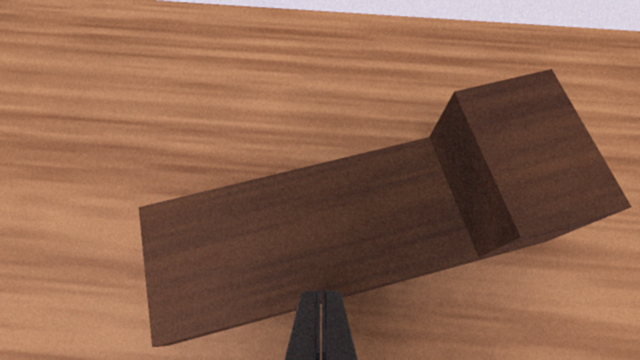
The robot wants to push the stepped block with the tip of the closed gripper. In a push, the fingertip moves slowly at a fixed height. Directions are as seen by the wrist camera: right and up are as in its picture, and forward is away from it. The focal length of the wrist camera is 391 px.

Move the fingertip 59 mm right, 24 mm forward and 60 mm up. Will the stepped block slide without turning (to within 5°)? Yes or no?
Yes
